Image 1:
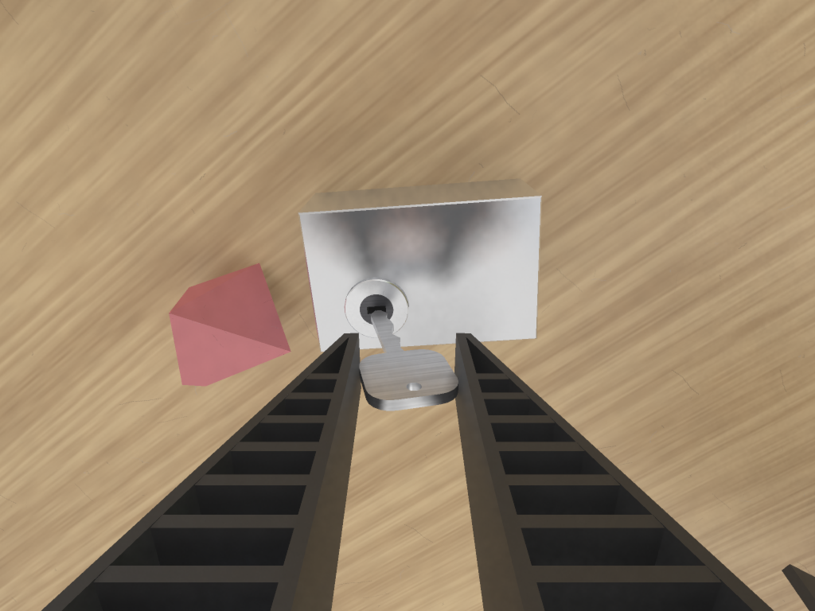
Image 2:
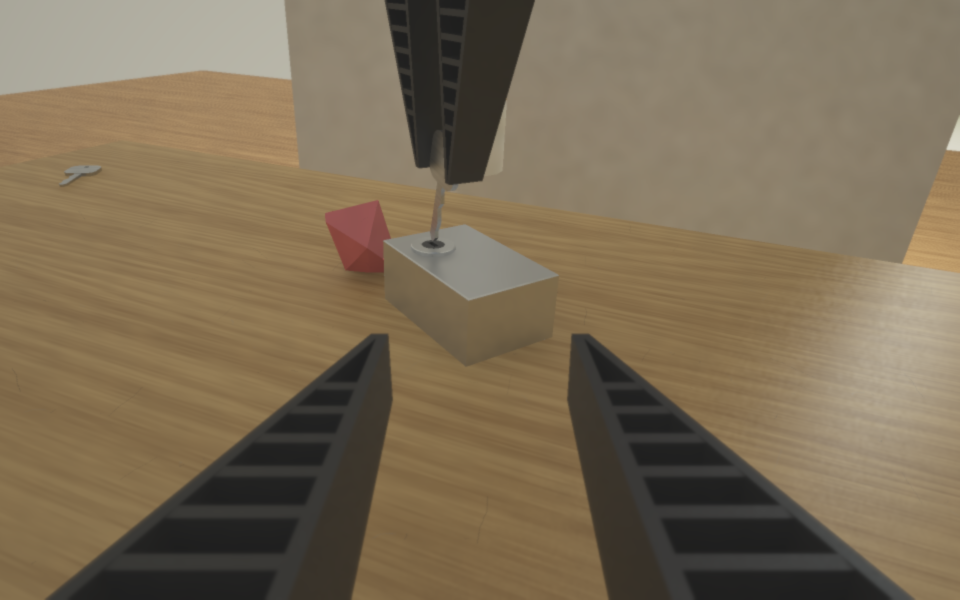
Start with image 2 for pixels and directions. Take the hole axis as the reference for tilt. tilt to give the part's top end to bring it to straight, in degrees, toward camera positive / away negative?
-12°
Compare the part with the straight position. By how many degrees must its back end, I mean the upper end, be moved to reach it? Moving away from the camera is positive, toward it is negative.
+12°
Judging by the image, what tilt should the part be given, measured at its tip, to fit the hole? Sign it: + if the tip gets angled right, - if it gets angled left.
7°
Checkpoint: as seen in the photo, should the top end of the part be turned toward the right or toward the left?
left
